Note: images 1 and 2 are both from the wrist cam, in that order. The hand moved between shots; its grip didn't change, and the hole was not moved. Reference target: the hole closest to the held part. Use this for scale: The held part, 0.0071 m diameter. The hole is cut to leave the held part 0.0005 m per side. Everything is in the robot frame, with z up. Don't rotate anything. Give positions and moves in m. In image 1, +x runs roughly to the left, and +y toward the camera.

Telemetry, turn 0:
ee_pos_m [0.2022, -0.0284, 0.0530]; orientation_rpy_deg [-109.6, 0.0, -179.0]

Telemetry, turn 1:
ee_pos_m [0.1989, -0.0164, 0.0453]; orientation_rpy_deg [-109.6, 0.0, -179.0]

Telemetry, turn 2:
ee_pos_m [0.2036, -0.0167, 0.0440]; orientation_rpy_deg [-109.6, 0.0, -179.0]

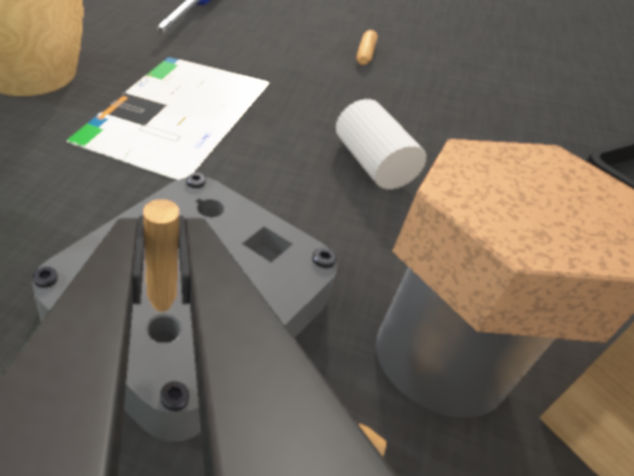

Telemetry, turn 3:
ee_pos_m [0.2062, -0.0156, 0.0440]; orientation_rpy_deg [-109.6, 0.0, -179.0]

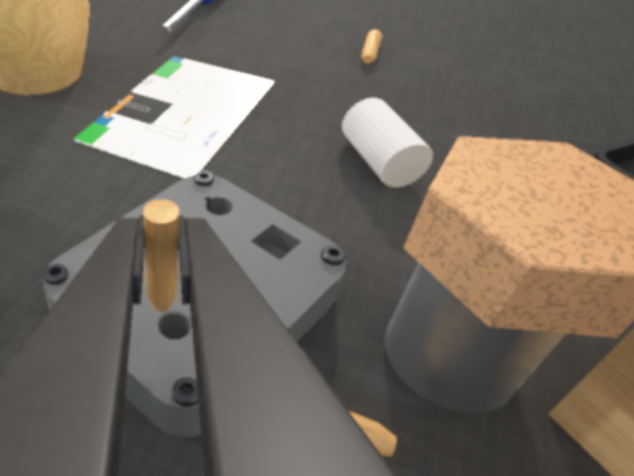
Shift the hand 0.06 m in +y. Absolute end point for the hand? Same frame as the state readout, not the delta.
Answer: [0.2062, 0.0444, 0.0440]
